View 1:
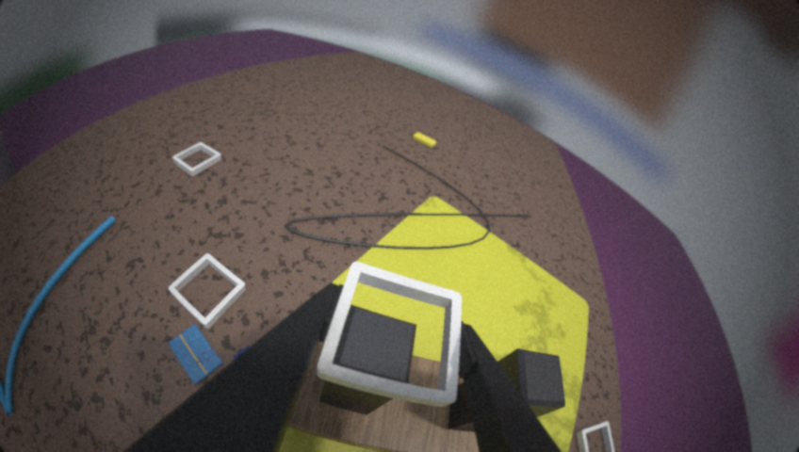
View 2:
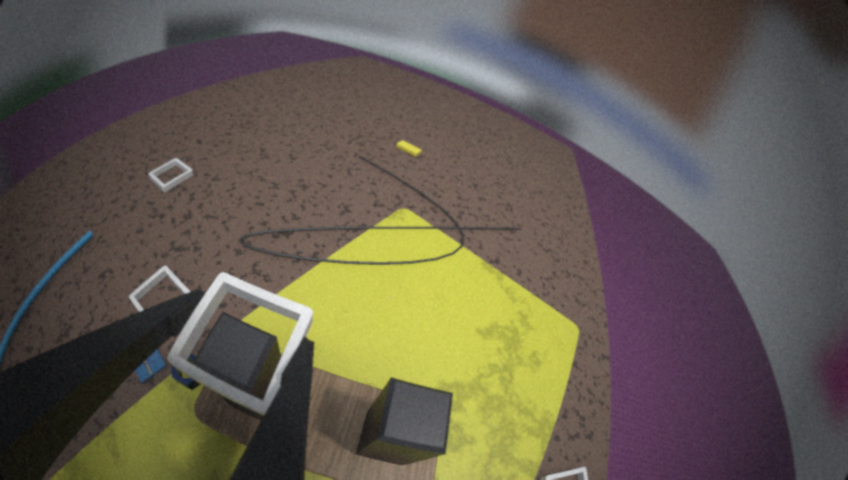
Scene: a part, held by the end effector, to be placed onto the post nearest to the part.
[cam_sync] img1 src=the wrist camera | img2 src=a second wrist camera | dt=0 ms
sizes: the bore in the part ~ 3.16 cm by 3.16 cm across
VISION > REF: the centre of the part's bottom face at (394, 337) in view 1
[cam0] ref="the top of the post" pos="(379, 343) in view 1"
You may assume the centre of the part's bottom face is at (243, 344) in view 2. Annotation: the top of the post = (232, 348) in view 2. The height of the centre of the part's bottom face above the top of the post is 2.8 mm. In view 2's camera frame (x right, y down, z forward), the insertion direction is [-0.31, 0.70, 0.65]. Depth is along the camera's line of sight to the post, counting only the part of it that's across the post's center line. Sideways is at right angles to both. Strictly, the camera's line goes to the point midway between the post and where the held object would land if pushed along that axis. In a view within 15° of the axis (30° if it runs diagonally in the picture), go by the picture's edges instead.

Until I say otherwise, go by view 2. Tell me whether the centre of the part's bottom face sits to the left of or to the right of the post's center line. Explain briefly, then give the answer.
Bottom at (243, 344), post at (232, 348)
Gap along the axis ≈ 2.8 mm
Pushed straight on, it lands at (244, 347)
Its miss has a component of 10.7 px to the right
Scale that way ≈ 2.74 px/mm
Offset = 10.7 / 2.74 = 3.9 mm
=> right

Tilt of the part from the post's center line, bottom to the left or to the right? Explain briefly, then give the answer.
Bottom at (243, 344)
10 mm back along its center line: (236, 330)
If it were straight, that would be at (237, 330)
The difference has a component of 1.3 px to the left
At about 3.06 px/mm, that's 1.3 / 3.06 = 0.4 mm
Its top leans asin(0.4 / 10) = 2° that way, so its bottom points to the right
=> right
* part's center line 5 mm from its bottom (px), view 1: (398, 331)
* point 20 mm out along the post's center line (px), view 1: (399, 313)
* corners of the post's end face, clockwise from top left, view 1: (355, 307), (413, 325), (405, 380), (339, 362)
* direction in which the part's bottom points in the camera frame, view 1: [-0.28, 0.68, 0.67]
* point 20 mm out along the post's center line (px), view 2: (219, 318)
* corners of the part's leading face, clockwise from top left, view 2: (225, 281), (314, 318), (273, 419), (173, 366)
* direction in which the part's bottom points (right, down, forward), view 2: [-0.28, 0.68, 0.67]
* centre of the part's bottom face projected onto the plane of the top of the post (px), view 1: (391, 340)
